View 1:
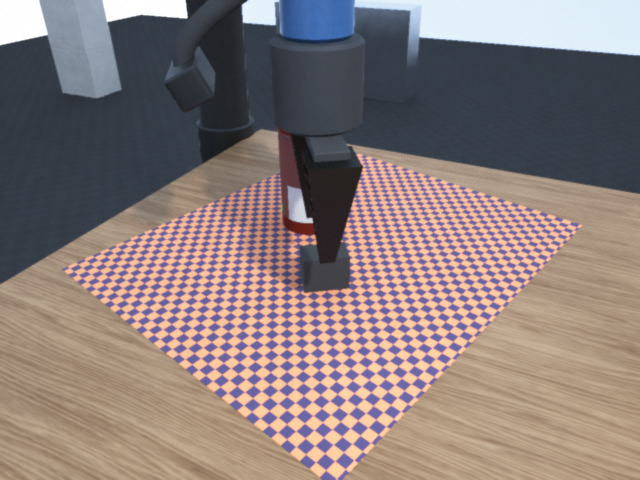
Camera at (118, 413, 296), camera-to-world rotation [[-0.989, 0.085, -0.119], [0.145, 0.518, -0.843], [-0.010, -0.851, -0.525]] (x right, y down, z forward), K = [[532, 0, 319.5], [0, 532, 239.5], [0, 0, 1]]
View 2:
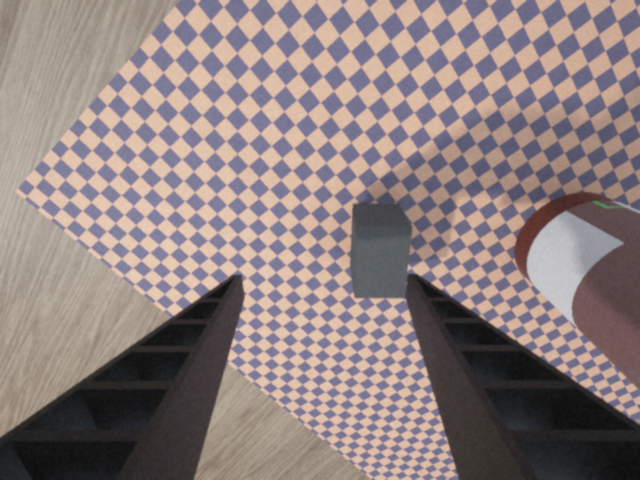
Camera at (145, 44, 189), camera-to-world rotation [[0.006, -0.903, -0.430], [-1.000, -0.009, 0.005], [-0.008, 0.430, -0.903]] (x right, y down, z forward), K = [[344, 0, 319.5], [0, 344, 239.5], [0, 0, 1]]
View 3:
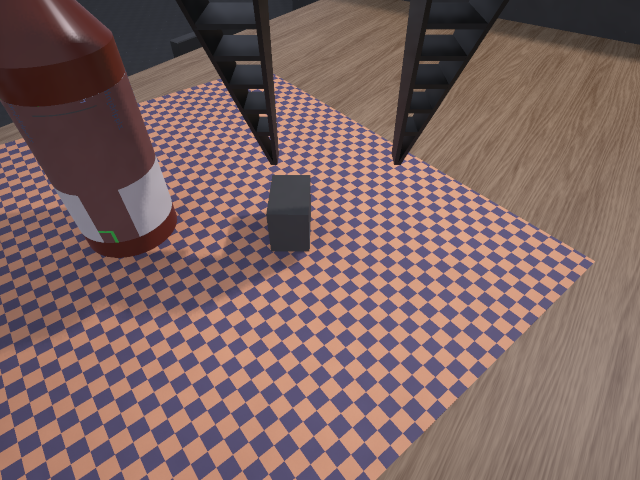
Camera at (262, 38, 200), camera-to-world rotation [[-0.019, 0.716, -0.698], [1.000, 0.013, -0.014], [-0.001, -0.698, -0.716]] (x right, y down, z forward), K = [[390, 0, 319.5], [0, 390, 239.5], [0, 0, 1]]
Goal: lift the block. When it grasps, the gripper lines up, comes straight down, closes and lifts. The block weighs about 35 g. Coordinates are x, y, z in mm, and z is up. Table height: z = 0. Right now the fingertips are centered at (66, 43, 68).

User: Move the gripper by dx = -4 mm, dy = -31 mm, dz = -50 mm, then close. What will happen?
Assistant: It's held firmly, and lifts cleanly.

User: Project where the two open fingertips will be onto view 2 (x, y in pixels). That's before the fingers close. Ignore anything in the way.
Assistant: (318, 244) and (441, 243)

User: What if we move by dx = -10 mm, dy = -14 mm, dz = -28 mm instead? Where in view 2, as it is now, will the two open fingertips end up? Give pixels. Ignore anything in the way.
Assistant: (284, 272) and (420, 271)

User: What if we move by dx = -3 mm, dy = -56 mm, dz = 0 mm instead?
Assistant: (376, 293) and (538, 293)

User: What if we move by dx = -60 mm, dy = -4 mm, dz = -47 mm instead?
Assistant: (275, 326) and (385, 325)

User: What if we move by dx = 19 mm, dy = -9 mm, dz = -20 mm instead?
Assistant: (269, 225) and (421, 224)

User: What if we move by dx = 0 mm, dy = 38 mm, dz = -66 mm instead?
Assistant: (202, 224) and (317, 223)

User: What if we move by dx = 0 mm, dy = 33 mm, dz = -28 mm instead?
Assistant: (188, 254) and (326, 253)

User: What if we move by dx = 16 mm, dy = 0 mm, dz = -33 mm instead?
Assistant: (254, 219) and (395, 218)

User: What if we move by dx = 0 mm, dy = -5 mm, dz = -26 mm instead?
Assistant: (264, 257) and (404, 256)
